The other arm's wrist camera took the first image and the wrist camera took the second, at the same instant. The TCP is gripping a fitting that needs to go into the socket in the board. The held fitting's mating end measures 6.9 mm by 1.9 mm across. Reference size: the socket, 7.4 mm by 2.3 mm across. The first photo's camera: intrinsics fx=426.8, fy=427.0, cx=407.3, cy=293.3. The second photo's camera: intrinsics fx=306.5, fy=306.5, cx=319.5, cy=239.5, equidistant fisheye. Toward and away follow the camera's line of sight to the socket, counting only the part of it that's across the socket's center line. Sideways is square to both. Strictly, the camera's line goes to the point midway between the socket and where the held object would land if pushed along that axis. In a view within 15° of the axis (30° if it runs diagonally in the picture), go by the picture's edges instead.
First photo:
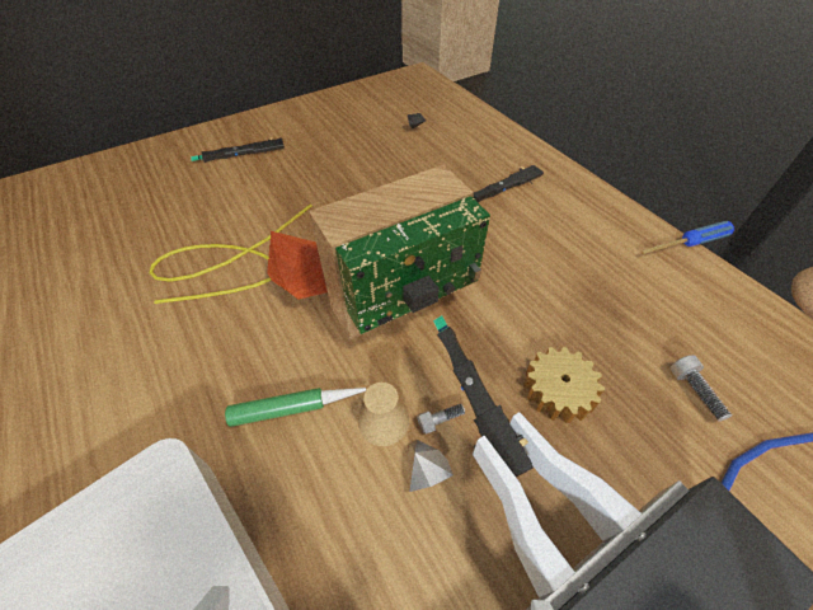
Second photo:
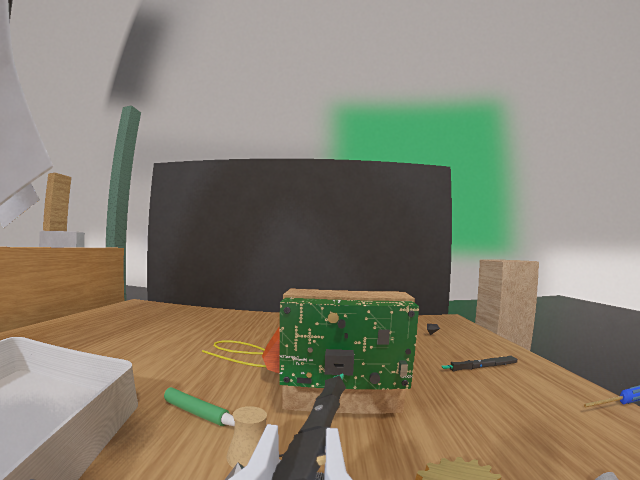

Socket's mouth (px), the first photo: (425, 300)
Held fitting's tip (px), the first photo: (438, 318)
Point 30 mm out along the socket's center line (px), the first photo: (450, 333)
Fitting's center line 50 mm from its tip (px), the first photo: (472, 384)
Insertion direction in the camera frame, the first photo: [-0.49, -0.67, 0.55]
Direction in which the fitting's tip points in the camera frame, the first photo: [-0.35, -0.72, 0.59]
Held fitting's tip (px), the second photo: (339, 376)
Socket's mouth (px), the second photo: (339, 365)
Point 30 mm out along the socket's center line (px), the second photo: (338, 383)
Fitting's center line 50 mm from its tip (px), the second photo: (322, 415)
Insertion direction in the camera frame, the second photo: [0.07, 0.03, 1.00]
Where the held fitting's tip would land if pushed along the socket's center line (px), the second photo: (339, 367)
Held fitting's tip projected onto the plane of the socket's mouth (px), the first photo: (425, 302)
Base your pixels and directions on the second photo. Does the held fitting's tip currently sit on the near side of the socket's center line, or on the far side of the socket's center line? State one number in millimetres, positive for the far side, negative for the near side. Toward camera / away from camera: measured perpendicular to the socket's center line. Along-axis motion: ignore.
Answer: 1.5
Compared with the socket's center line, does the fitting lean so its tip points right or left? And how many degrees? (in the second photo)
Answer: Right, 9 degrees
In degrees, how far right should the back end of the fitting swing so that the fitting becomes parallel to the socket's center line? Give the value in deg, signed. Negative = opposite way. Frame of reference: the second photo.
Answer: 9
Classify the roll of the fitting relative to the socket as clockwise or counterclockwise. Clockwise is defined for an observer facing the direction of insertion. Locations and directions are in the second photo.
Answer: Counterclockwise
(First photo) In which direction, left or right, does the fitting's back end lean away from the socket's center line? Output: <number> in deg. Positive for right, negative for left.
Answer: -8
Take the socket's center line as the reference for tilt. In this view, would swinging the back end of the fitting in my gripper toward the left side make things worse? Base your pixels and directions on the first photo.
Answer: Yes
